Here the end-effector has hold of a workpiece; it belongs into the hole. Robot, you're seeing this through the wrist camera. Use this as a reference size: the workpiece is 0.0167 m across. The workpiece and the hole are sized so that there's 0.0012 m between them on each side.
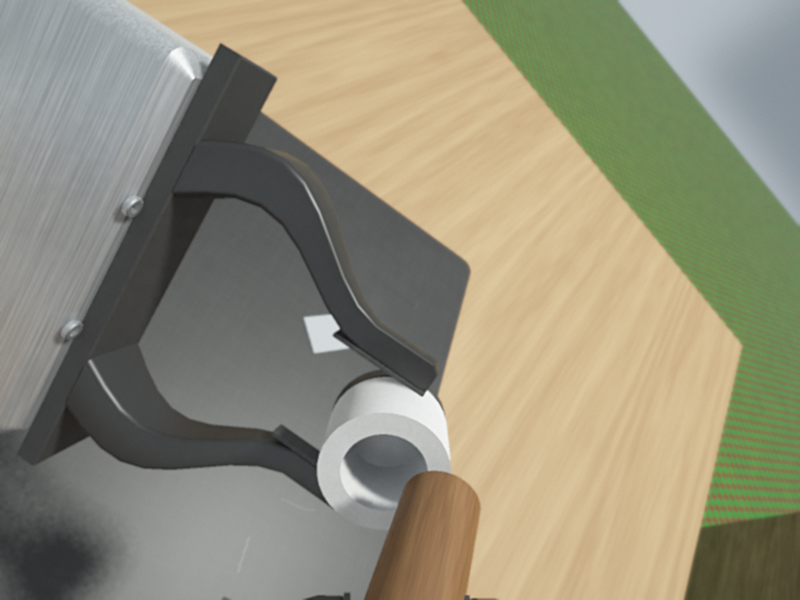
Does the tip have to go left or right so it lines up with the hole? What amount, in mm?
12.5 mm left
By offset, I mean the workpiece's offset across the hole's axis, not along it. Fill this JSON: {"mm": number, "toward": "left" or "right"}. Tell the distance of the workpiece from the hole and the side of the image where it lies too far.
{"mm": 12.5, "toward": "right"}
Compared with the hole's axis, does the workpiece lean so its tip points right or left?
right
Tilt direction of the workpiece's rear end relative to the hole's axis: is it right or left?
left
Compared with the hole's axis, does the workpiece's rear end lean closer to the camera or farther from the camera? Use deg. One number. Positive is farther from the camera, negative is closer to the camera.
6
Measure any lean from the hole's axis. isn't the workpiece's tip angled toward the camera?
yes
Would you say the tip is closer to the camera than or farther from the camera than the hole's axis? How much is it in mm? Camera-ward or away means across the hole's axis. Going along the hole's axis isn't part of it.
3.4 mm farther
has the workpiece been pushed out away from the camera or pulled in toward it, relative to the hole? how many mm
pushed out away from the camera, 3.4 mm
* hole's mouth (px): [384, 473]
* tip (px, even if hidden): [442, 496]
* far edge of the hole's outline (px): [384, 510]
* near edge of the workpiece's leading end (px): [442, 472]
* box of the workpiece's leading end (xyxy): [413, 472, 472, 520]
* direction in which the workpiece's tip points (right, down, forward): [0.24, -0.37, 0.90]
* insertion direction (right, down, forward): [0.02, -0.28, 0.96]
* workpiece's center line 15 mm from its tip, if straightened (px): [446, 545]
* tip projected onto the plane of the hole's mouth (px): [441, 487]
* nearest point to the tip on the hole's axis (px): [383, 482]
